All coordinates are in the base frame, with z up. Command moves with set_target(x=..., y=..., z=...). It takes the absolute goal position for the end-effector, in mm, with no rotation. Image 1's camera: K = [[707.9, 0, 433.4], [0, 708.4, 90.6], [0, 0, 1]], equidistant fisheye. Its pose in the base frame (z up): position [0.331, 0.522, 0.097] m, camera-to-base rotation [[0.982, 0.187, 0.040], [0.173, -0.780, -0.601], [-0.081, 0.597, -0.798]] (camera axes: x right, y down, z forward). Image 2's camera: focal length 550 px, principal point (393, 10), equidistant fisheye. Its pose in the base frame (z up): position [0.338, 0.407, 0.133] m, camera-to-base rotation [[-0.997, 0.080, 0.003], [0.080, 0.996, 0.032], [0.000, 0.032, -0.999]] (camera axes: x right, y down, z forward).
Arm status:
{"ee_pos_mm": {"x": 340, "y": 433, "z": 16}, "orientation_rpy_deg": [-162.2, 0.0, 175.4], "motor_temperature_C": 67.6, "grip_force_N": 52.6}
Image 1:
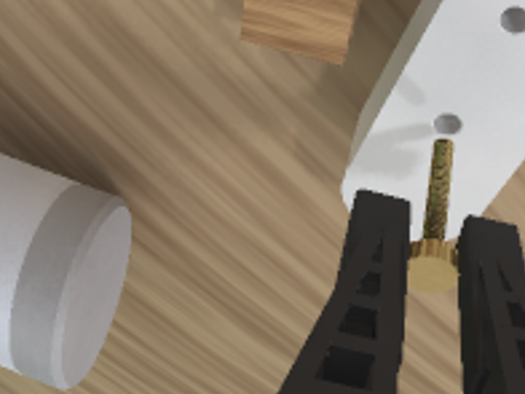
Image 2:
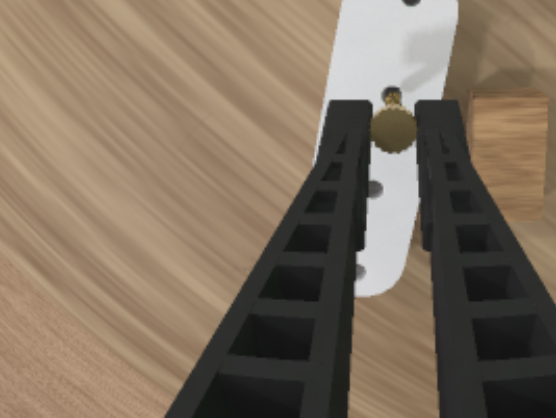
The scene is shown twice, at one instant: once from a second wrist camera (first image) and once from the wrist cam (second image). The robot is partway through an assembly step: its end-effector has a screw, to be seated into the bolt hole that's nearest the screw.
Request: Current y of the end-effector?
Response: 433 mm
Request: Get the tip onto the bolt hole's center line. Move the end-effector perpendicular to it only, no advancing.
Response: set_target(x=340, y=433, z=16)
